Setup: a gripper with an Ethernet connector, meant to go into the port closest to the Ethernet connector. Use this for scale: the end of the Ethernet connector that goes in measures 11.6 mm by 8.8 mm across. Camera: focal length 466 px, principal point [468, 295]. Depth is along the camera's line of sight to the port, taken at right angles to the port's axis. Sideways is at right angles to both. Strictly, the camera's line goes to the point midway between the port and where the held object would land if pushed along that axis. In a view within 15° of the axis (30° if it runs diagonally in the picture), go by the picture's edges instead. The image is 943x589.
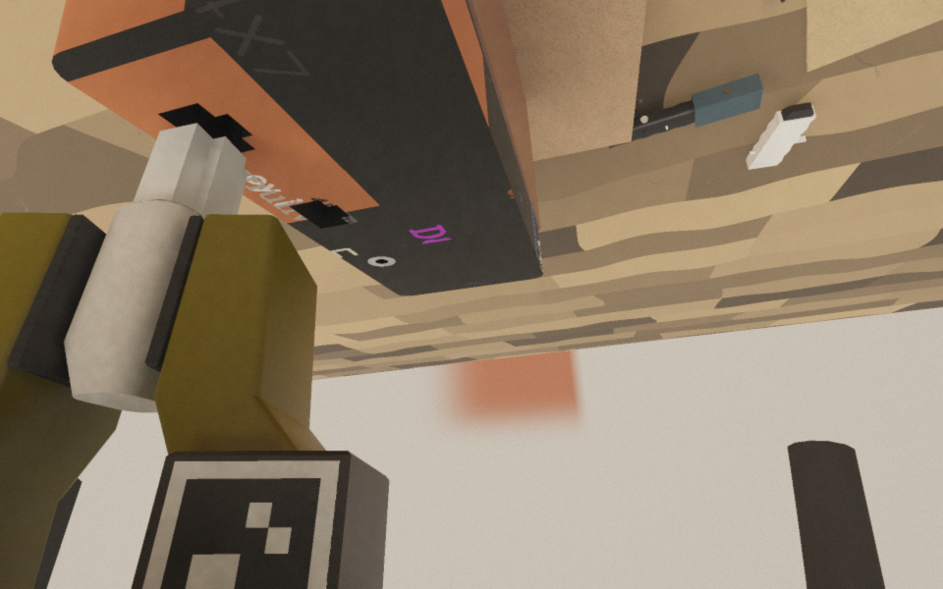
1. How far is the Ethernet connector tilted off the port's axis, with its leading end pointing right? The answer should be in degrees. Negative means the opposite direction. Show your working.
Leading end at [206, 152]
30 mm back along its center line: [152, 325]
If it were straight, that would be at [186, 335]
The difference has a component of 33.7 px left
At about 8.59 px/mm, that's 33.7 / 8.59 = 3.9 mm
Its tail end leans asin(3.9 / 30) = 7° that way, so its leading end points right
Final answer: 7
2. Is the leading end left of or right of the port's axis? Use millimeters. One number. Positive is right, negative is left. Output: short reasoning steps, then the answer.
Leading end at [206, 152], port at [209, 132]
Gap along the axis ≈ 2.6 mm
Pushed straight in, it lands at [208, 138]
Its miss has a component of 0.8 px left
Scale that way ≈ 7.27 px/mm
Offset = 0.8 / 7.27 = 0.1 mm
Final answer: -0.1
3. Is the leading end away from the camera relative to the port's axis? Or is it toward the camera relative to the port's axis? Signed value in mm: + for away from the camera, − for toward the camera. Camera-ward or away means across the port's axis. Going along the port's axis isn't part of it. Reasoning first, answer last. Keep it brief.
Leading end at [206, 152], port at [209, 132]
Gap along the axis ≈ 2.6 mm
Pushed straight in, it lands at [208, 138]
Its miss has a component of 6.3 px away from the camera
Scale that way ≈ 3.45 px/mm
Offset = 6.3 / 3.45 = 1.8 mm
Final answer: 1.8
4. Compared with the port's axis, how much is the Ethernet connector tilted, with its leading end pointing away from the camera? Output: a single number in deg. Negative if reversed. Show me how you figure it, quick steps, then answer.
If it were straight, the Ethernet connector would be seen about 59° from end-on
It's seen about 53° from end-on
Its tail end leans 59 - 53 = 6° toward the camera, so its leading end points away from the camera
Final answer: 6
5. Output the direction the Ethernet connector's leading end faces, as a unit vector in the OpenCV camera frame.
[-0.01, -0.90, 0.44]
